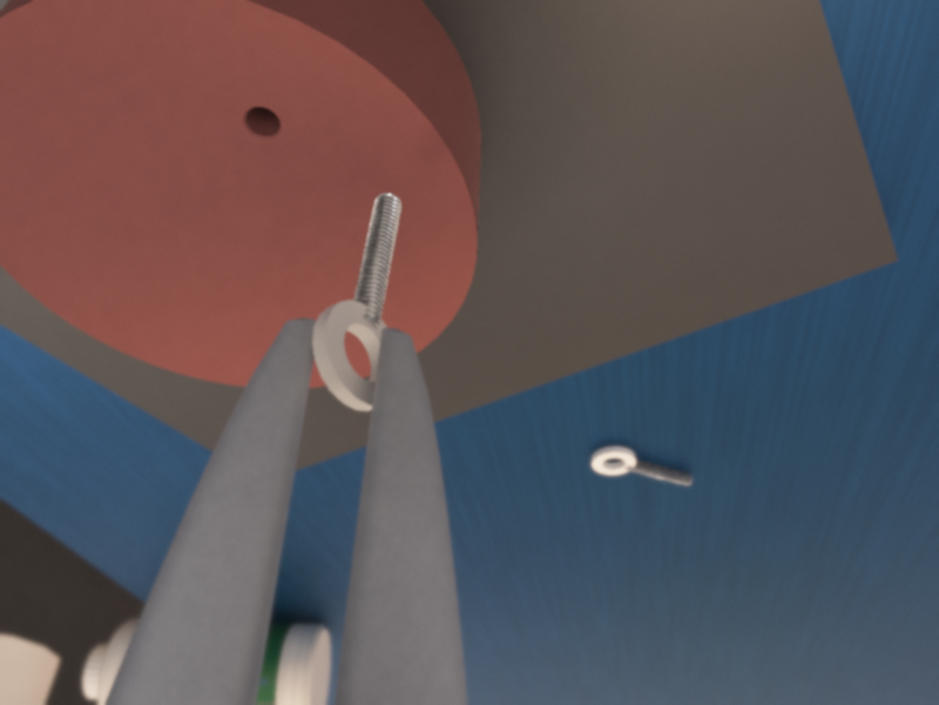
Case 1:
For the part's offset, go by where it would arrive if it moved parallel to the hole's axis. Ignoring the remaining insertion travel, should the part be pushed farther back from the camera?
No.
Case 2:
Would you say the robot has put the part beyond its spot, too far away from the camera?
Yes
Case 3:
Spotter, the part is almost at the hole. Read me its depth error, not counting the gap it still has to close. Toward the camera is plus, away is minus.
-1.3 mm
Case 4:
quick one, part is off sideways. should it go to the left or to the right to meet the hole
to the left
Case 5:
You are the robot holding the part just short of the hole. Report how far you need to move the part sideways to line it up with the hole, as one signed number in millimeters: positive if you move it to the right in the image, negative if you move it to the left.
-19.8 mm
